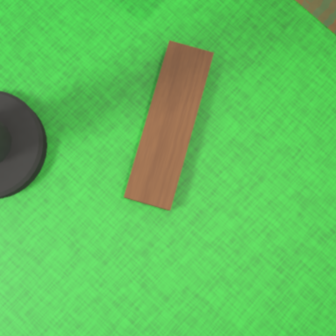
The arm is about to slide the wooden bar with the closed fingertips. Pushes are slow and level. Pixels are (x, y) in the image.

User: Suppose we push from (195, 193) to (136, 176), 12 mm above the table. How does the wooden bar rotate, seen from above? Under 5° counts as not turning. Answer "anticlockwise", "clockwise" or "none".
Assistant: clockwise
